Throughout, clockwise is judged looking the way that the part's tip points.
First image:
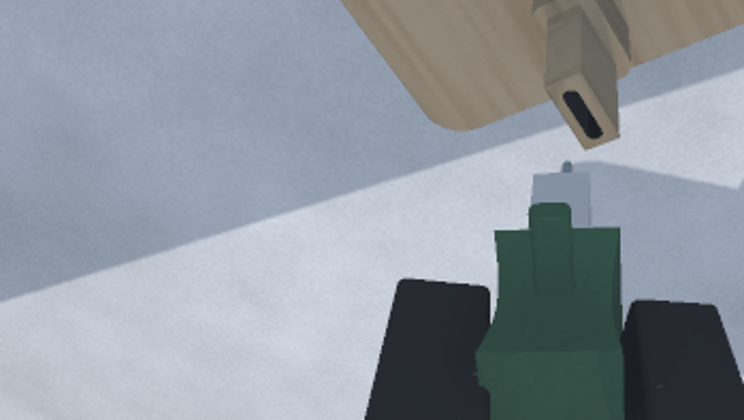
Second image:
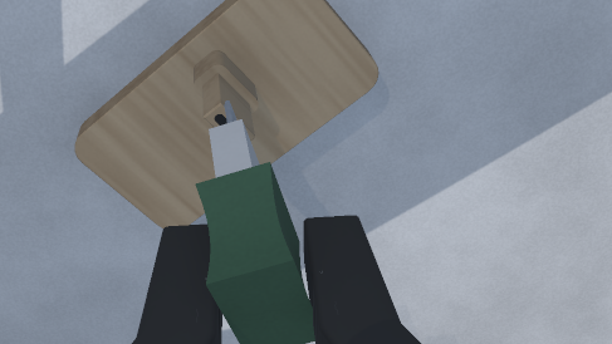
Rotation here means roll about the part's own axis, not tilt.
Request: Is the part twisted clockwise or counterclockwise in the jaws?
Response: Counterclockwise

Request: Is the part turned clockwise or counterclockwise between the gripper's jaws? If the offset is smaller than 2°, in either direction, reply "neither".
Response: Counterclockwise
